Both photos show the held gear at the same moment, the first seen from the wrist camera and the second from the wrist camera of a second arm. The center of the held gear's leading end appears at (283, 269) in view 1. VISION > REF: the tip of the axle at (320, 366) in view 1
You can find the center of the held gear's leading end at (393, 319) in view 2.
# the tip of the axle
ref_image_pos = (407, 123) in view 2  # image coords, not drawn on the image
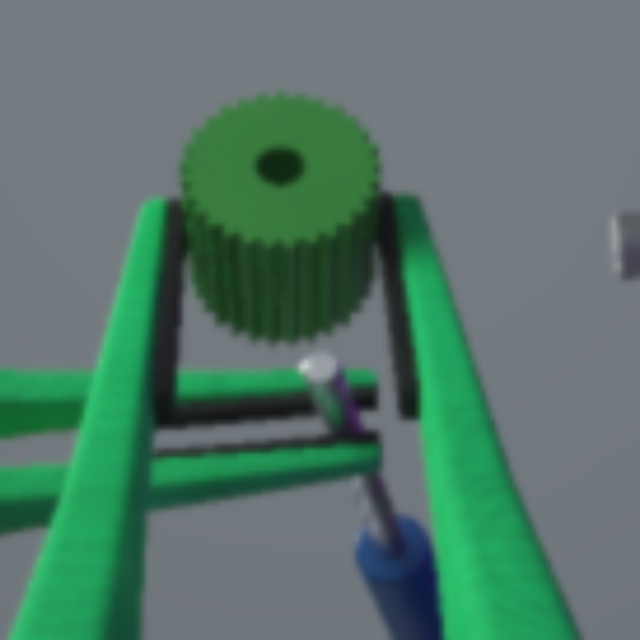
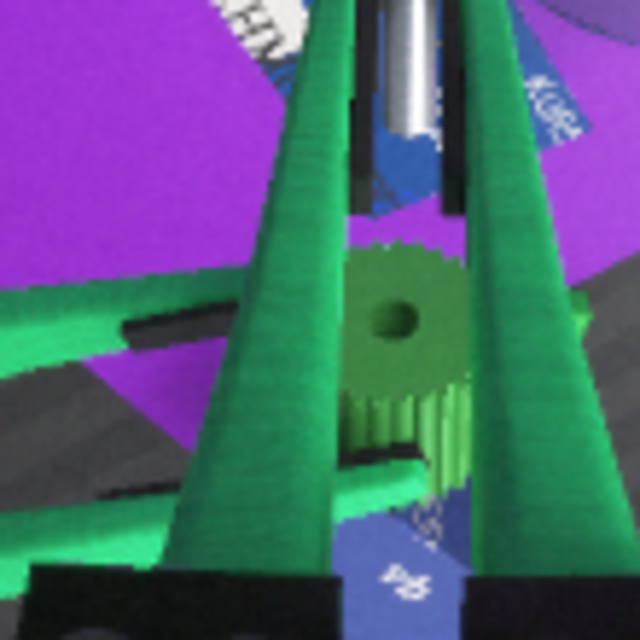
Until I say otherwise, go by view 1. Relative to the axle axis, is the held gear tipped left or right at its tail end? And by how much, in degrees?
Right, 11°
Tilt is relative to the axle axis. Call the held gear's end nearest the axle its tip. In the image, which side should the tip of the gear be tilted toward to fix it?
Right
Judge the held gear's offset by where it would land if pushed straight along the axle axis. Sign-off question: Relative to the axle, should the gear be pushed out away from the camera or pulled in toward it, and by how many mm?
Out away from the camera, 1.3 mm
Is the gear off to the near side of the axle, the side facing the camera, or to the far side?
near
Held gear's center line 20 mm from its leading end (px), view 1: (280, 166)
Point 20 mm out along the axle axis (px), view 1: (290, 287)
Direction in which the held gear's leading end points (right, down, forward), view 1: [0.00, 0.70, 0.71]
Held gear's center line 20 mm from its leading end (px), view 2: (393, 425)
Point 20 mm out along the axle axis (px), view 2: (405, 279)
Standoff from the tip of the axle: 25.9 mm
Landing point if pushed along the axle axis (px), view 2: (394, 121)
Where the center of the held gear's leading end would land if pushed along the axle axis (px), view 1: (323, 374)
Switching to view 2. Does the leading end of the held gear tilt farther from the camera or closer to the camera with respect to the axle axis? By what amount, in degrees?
Closer, 12°
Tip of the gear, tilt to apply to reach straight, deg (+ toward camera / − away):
-12°
